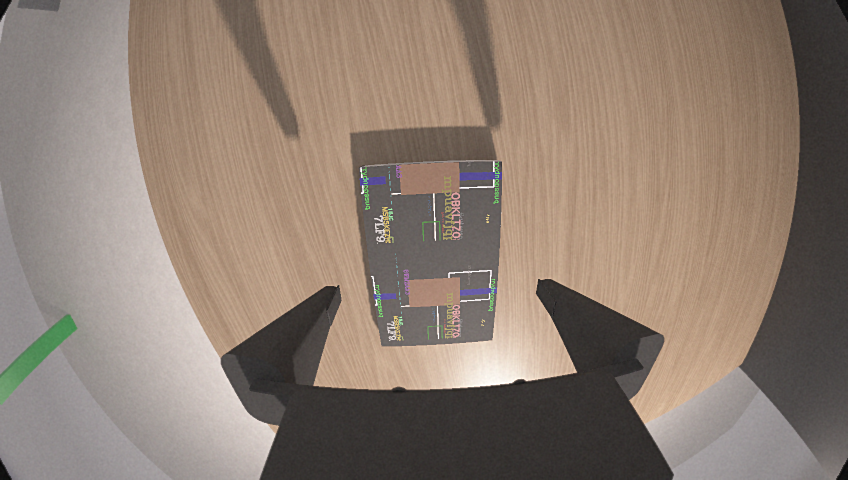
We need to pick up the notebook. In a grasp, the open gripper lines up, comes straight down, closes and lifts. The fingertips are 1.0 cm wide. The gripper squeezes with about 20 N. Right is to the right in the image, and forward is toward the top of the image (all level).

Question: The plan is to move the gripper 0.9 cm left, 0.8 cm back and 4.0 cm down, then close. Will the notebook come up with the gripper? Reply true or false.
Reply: true
